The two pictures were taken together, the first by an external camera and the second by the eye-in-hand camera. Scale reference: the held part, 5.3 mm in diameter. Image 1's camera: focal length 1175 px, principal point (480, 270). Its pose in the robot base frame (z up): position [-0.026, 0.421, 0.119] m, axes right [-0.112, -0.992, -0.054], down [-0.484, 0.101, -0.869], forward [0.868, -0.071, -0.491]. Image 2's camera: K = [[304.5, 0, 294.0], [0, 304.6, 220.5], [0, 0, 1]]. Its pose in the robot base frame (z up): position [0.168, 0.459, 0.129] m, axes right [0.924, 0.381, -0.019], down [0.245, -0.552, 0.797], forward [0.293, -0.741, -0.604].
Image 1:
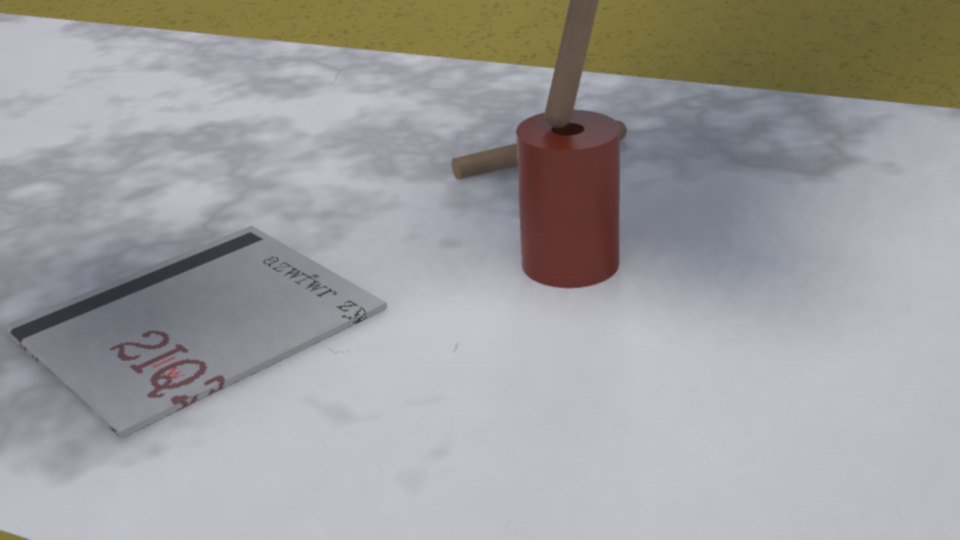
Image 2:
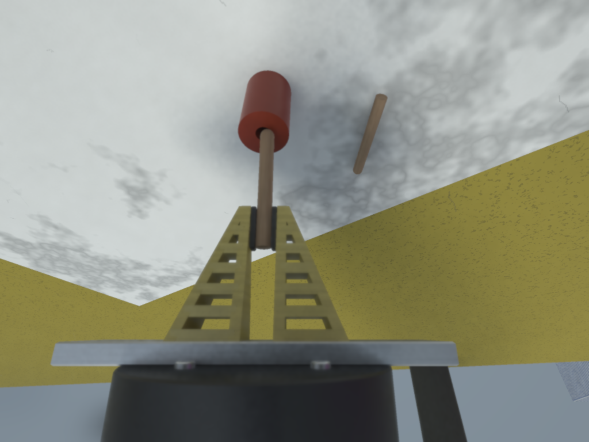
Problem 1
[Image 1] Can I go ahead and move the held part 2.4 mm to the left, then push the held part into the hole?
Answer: No. That move goes the wrong way. Swing the held part's rear end 14° to the left and 10° toward the viewer, pivoting on its leading end. Move the held part 2.4 mm to the right. Then slide it straight in.
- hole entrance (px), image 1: (567, 129)
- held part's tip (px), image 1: (555, 127)
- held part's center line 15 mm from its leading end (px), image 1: (572, 51)
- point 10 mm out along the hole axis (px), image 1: (567, 80)
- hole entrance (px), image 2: (263, 134)
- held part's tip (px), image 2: (267, 130)
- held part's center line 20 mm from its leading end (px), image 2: (265, 176)
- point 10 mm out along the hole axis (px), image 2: (261, 150)
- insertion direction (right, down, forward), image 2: [0.02, -0.80, 0.60]
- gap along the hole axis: 0.3 mm
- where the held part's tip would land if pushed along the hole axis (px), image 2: (267, 130)
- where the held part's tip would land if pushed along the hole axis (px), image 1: (555, 128)
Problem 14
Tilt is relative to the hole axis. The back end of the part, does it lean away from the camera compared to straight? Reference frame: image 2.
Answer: Yes
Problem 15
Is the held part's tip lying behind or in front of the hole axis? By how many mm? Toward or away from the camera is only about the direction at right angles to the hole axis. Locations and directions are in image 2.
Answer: in front, 2.1 mm
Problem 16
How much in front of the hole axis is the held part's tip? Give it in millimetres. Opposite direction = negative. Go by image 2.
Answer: 2.1
